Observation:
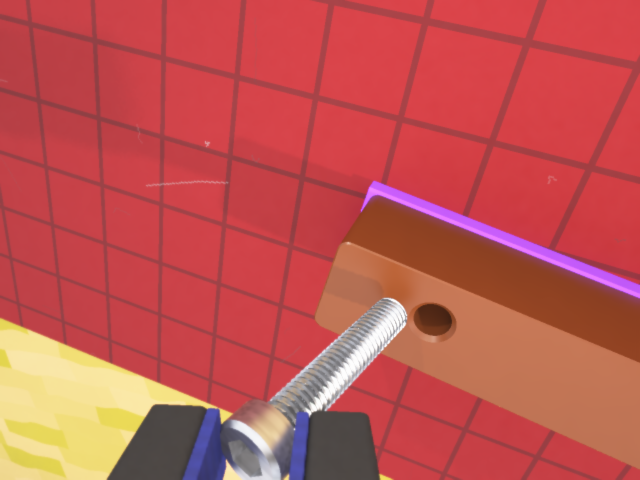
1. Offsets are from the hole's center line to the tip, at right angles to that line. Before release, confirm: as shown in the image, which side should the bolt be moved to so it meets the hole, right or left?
Right
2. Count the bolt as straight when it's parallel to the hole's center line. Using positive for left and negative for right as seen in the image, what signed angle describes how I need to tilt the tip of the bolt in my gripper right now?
17°
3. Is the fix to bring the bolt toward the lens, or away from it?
Away from the lens, 3 mm.
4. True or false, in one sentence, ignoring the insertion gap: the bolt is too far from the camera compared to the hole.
False, it is not too far from the camera.
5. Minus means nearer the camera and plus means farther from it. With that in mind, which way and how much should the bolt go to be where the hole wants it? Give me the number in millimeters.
+3 mm
